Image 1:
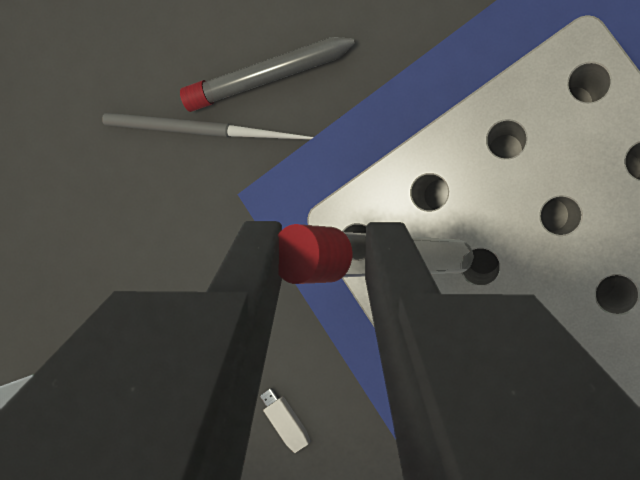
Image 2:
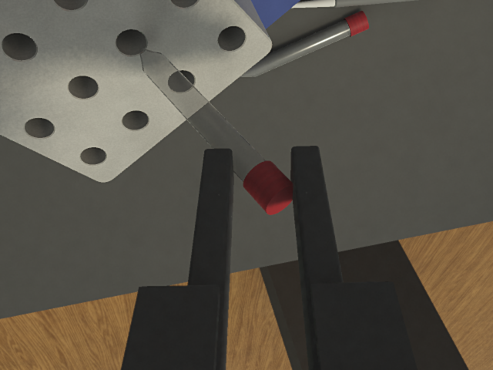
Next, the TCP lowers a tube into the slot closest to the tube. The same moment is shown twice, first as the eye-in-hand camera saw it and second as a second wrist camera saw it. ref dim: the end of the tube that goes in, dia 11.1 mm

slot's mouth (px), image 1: (480, 266)
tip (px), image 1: (469, 256)
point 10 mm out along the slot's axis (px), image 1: (479, 269)
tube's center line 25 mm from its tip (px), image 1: (436, 256)
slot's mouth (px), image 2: (131, 43)
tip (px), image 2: (142, 51)
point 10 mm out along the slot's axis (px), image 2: (134, 57)
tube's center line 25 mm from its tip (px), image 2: (172, 84)
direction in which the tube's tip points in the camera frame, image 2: [-0.59, -0.65, 0.47]
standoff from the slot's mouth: 2 mm
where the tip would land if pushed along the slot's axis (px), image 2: (141, 48)
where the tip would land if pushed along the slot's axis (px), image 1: (469, 256)

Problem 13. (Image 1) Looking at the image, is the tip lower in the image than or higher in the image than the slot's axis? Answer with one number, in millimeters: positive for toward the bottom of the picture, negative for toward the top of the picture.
-4

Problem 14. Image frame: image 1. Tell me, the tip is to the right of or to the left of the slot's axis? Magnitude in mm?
4 mm left

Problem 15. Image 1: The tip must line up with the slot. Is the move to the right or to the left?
right

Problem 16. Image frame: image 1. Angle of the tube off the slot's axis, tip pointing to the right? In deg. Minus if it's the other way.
21

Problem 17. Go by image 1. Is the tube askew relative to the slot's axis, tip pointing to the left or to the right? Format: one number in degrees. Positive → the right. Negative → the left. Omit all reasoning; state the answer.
21

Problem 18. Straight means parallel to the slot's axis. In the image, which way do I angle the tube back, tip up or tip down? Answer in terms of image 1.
Tip up

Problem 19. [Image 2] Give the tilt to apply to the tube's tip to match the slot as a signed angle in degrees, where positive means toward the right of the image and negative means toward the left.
+21°

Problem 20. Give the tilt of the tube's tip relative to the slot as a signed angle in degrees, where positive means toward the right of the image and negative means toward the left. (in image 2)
-21°
